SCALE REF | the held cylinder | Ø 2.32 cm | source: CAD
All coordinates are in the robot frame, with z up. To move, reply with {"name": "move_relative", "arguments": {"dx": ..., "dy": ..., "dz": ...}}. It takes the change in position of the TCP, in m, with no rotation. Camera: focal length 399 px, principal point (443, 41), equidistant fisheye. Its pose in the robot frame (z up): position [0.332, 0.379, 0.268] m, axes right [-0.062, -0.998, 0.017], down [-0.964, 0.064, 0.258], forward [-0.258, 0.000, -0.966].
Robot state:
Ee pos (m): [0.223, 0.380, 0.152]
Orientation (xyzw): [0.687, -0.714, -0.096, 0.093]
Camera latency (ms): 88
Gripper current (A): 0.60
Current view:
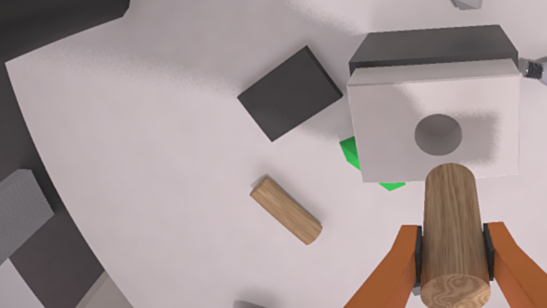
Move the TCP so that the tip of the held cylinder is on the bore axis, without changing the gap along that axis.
{"name": "move_relative", "arguments": {"dx": 0.013, "dy": 0.005, "dz": 0.000}}
